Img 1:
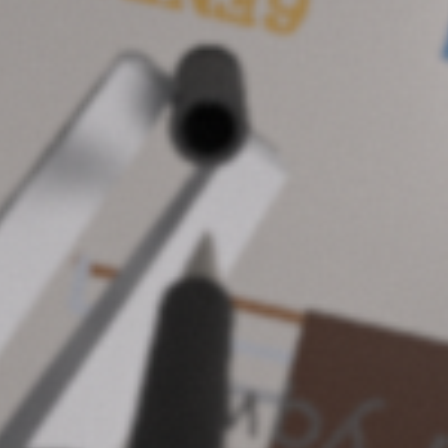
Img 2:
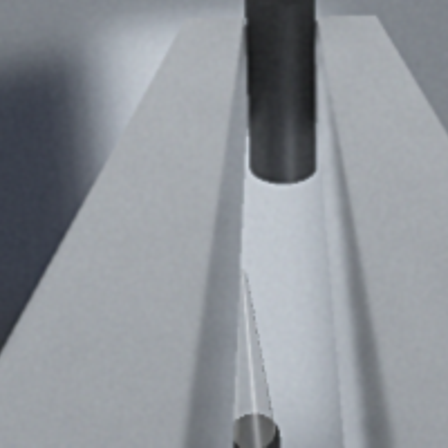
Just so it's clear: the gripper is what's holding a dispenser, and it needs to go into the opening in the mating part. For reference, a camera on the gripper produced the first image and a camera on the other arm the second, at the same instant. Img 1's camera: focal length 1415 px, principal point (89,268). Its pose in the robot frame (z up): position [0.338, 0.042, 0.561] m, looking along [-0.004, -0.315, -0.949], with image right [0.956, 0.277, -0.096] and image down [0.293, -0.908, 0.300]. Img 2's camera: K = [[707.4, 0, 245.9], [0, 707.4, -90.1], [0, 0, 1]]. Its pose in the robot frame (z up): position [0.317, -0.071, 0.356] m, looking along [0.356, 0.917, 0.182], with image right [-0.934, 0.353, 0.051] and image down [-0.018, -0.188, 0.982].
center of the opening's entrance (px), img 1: (208,128)
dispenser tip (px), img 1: (207,235)
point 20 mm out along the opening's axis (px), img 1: (209,174)
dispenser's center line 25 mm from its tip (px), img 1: (195,317)
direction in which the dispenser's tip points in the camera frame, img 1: [0.12, -0.31, 0.94]
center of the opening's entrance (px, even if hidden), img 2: (283,165)
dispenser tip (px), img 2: (242,272)
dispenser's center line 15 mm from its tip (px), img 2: (249,379)
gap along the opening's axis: 9.9 mm
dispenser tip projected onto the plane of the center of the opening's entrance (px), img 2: (239,199)
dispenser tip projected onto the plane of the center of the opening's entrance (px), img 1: (207,209)
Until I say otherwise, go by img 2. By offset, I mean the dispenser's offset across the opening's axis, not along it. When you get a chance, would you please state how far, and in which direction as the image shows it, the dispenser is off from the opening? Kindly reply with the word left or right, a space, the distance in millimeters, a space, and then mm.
left 5.6 mm
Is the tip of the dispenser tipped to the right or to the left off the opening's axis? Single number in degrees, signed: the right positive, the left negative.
-2.0
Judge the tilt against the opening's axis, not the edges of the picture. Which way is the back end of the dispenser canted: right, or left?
It's canted right.
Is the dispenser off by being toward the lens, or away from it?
Toward the lens, 7.5 mm.
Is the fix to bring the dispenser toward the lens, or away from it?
Away from the lens, 7.5 mm.
